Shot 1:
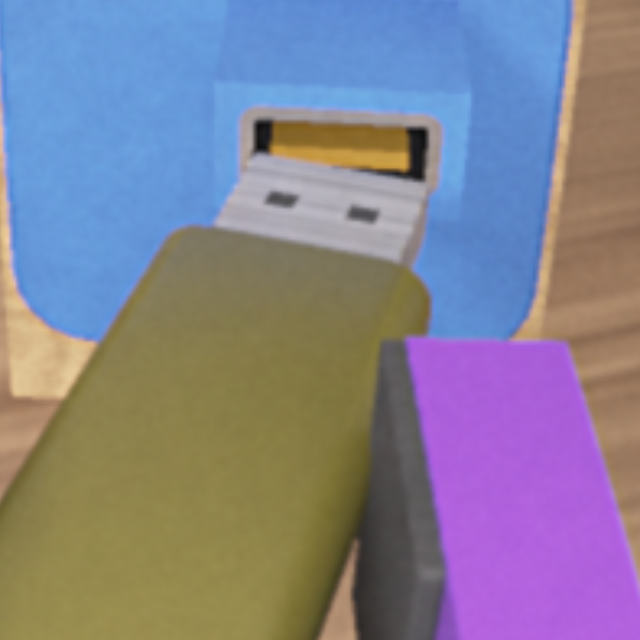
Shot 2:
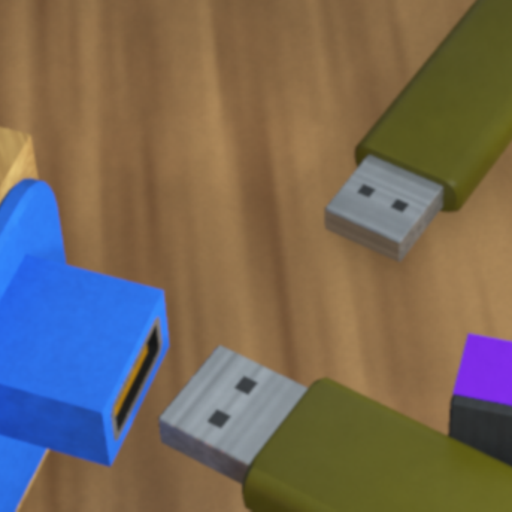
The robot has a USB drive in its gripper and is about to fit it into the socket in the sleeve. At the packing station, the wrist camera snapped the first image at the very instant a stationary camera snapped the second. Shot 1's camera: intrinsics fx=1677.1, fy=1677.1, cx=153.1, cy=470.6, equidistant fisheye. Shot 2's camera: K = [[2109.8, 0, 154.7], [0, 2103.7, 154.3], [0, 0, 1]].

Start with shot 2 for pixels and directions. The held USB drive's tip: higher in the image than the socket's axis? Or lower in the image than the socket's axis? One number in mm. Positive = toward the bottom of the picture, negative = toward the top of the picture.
0.0
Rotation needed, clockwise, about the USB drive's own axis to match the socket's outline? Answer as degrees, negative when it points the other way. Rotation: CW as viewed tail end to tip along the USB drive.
-1
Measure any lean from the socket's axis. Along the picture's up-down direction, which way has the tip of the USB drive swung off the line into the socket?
Upward
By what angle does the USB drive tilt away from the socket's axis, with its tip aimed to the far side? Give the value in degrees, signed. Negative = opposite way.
8
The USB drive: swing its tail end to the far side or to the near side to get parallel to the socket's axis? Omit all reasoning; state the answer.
far side
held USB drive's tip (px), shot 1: (339, 195)
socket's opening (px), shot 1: (340, 152)
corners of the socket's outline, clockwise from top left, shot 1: (253, 118), (429, 127), (424, 186), (251, 177)
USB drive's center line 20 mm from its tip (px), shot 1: (259, 359)
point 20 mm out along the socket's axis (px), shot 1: (338, 310)
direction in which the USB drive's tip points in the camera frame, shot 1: [0.32, -0.60, 0.74]
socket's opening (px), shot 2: (136, 378)
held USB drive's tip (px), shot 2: (189, 392)
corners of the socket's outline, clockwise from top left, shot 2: (155, 323), (158, 349), (117, 433), (113, 408)
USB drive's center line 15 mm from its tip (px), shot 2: (307, 452)
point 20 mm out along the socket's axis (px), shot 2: (310, 426)
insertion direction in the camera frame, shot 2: [-0.93, -0.23, 0.30]
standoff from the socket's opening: 6.2 mm
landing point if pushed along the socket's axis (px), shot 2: (137, 377)
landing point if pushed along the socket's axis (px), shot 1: (340, 152)
